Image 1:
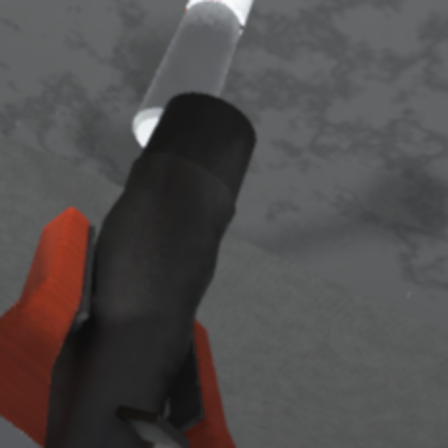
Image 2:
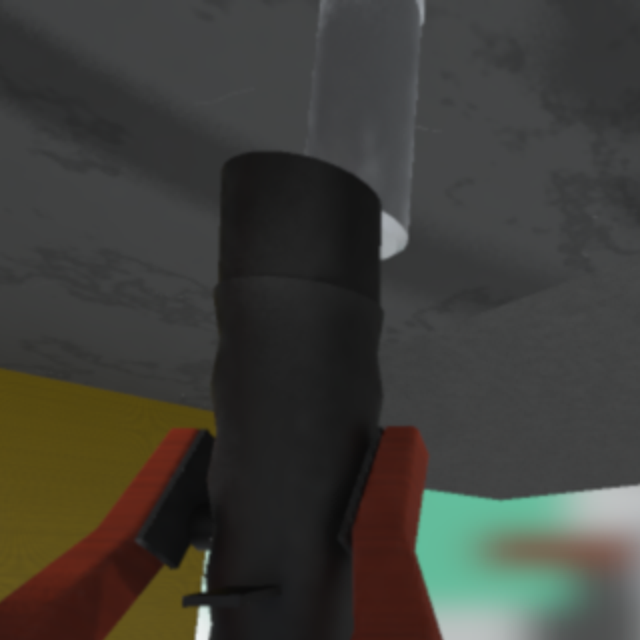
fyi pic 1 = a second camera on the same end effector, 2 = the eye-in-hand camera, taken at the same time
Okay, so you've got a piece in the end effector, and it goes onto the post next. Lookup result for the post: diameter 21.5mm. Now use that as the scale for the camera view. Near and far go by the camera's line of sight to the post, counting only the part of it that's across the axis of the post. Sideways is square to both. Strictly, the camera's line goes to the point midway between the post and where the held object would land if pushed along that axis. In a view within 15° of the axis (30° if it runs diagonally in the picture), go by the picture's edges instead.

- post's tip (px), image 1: (165, 140)
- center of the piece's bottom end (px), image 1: (209, 125)
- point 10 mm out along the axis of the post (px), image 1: (154, 166)
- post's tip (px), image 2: (354, 238)
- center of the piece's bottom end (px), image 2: (306, 192)
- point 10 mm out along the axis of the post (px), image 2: (350, 281)
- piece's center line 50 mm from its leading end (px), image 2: (300, 462)
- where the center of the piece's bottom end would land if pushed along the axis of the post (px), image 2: (307, 181)
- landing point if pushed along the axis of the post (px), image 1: (211, 120)
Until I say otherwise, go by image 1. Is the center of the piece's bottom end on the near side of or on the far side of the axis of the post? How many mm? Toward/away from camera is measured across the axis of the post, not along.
near side, 15.4 mm
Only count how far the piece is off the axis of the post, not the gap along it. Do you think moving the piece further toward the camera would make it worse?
Yes
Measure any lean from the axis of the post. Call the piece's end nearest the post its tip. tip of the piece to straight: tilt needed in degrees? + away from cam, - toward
+6°
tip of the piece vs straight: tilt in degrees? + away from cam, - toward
-6°
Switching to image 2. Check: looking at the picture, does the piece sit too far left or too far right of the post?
Too far left
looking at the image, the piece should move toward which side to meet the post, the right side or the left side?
the right side
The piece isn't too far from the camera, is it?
No, it isn't.
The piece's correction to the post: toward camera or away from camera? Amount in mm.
Away from camera, 16.0 mm.
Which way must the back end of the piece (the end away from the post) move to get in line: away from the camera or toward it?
Toward it
